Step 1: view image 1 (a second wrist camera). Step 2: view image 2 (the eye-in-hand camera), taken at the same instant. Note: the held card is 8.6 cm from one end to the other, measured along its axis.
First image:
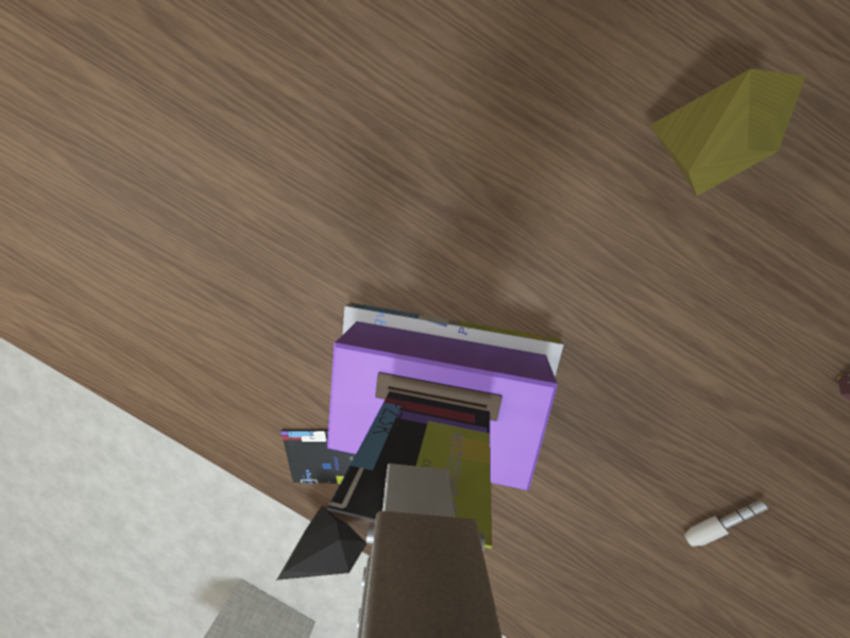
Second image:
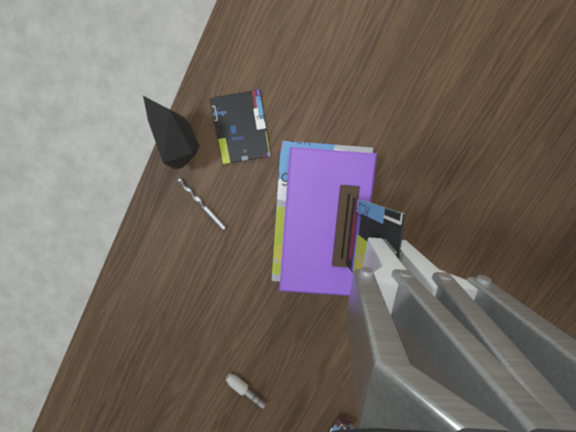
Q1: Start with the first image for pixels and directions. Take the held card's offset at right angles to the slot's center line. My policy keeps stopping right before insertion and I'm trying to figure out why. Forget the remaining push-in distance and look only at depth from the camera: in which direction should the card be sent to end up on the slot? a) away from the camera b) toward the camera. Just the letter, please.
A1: a
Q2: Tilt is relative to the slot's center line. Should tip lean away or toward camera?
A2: toward
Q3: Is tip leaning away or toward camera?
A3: away
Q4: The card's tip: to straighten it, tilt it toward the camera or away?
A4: Toward, by 2°.
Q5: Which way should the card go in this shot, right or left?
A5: It should go left.
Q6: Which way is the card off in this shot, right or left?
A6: It's off to the right.
